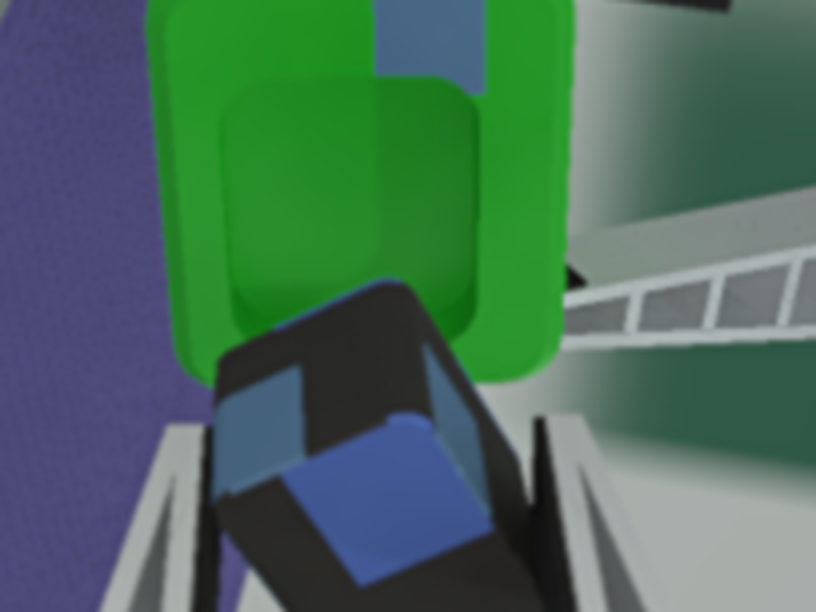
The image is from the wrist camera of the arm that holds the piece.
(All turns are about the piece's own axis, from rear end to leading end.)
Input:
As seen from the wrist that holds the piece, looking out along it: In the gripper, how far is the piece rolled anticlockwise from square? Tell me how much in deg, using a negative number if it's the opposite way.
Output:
27
